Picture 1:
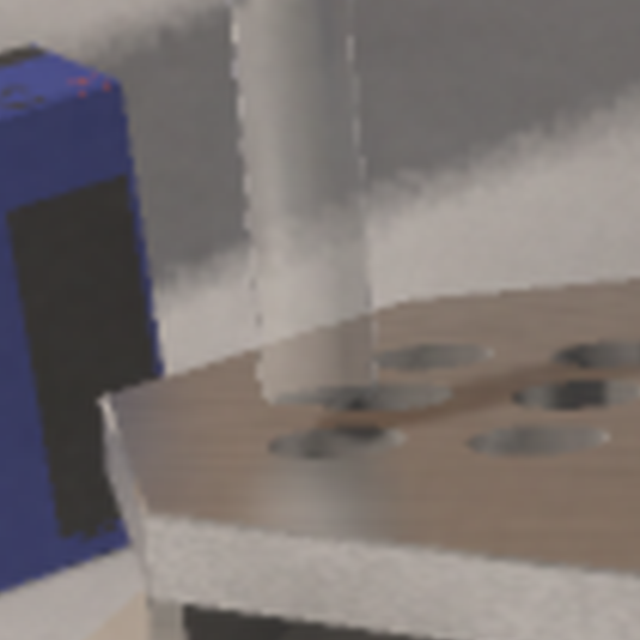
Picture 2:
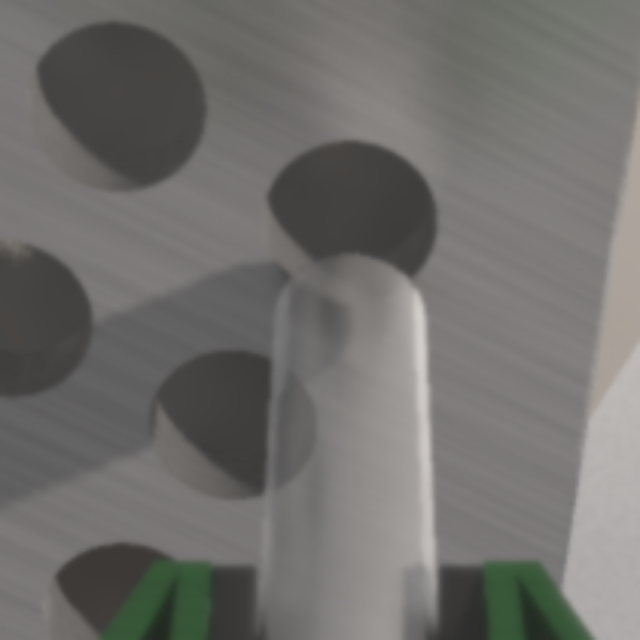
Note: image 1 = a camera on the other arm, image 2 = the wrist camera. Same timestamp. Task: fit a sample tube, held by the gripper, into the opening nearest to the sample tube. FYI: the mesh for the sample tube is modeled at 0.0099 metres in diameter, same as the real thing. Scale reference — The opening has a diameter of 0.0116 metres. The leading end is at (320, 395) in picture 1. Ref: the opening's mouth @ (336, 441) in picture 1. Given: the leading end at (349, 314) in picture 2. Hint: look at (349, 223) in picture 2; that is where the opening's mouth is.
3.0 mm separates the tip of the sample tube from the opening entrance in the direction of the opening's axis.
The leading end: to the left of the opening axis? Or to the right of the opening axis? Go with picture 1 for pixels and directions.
Left
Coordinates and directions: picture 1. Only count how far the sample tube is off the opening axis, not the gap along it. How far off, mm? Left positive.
1.1 mm
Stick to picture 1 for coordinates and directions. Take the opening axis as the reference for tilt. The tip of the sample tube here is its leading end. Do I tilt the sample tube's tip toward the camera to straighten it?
No.
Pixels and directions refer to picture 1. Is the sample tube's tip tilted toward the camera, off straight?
Yes.
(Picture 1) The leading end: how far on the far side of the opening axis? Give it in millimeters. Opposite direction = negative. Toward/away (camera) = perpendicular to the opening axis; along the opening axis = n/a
+5.2
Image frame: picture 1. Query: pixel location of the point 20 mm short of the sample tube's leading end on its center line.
(302, 162)
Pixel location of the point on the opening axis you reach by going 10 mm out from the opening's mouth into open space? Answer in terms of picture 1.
(328, 325)
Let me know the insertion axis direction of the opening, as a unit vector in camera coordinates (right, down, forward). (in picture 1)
[0.08, 0.97, 0.25]
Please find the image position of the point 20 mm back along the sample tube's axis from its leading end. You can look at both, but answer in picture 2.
(348, 473)
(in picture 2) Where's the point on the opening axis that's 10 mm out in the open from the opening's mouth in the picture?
(350, 286)
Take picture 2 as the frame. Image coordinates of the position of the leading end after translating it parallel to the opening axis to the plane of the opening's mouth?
(349, 295)
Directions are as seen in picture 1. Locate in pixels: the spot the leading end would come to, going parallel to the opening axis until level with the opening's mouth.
(322, 429)
